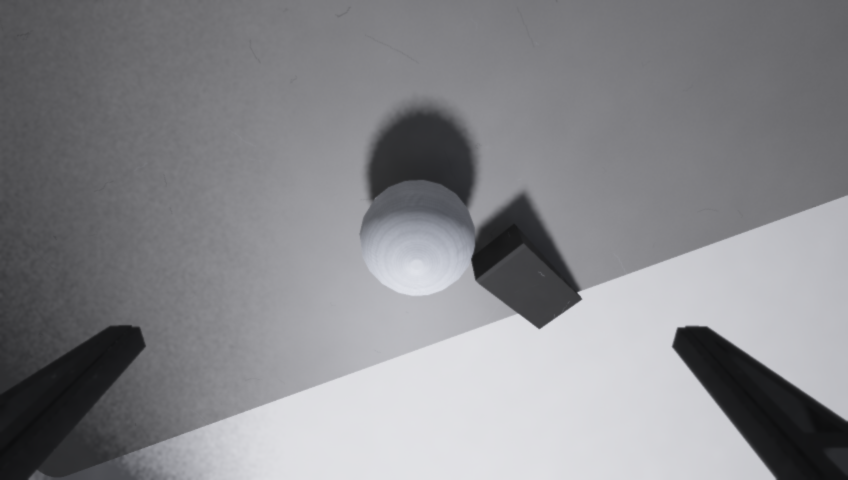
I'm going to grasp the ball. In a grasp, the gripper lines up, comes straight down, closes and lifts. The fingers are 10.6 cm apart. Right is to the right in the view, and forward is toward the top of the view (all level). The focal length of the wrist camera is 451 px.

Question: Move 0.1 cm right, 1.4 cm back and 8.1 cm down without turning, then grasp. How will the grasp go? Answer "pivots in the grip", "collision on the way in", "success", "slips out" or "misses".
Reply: success

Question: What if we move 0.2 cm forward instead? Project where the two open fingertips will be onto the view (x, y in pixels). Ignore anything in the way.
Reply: (142, 328) and (675, 329)

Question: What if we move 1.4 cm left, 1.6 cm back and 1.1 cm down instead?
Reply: (129, 361) and (575, 362)

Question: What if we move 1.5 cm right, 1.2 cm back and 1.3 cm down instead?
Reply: (250, 343) and (698, 343)

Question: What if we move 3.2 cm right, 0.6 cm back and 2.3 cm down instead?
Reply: (327, 299) and (746, 299)

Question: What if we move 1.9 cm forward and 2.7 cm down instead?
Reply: (187, 198) and (634, 199)

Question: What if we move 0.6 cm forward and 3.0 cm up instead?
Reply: (5, 440) and (797, 440)
